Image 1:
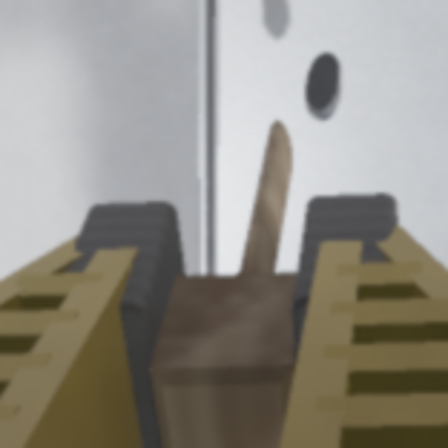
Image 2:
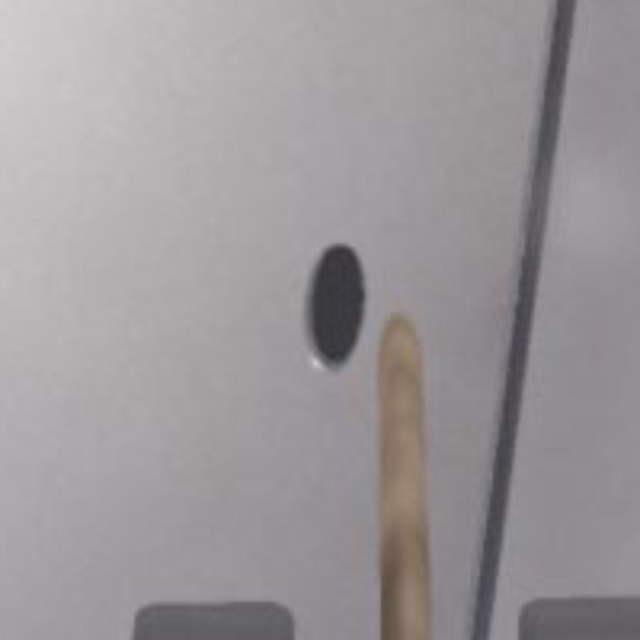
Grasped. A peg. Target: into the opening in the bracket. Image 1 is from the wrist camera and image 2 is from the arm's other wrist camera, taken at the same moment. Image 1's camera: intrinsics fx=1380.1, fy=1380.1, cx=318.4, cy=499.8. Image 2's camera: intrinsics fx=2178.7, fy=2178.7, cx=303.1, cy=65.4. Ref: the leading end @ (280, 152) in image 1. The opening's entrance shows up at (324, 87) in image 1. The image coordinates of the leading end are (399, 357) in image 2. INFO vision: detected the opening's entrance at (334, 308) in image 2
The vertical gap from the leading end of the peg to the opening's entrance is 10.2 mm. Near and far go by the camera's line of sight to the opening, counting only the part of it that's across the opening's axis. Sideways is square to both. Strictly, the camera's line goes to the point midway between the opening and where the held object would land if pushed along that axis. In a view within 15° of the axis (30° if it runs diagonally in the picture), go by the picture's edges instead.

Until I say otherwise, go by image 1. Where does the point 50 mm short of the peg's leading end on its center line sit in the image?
(234, 397)
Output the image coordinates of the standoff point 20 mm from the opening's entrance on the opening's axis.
(350, 205)
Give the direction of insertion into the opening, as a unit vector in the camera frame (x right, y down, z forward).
[-0.14, -0.80, 0.58]
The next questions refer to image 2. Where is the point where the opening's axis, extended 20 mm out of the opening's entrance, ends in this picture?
(273, 400)
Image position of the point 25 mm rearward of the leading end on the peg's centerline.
(406, 621)
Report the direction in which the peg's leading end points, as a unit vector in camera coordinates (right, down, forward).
[0.02, -0.47, 0.88]
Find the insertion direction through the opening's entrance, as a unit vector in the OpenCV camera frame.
[0.20, -0.18, 0.96]
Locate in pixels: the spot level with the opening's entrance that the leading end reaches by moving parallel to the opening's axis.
(423, 313)
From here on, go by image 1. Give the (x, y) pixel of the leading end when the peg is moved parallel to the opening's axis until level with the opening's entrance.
(269, 94)
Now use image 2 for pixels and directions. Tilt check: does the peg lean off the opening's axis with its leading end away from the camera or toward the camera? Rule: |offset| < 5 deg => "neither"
toward
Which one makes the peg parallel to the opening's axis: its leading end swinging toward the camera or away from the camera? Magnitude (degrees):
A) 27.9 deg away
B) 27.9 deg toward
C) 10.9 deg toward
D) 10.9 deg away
D
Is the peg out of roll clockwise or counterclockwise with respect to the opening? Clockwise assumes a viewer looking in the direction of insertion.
counterclockwise
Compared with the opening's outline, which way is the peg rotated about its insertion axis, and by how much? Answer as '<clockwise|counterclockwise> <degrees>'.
counterclockwise 6.6
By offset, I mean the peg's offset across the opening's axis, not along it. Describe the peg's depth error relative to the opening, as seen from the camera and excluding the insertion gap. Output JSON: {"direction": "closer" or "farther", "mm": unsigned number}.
{"direction": "closer", "mm": 3.1}
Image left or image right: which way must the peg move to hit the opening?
Image left
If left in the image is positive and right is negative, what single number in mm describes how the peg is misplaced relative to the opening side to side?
-5.5 mm
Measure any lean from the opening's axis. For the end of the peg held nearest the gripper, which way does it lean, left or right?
right
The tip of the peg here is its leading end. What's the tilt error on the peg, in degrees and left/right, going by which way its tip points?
17.1° left
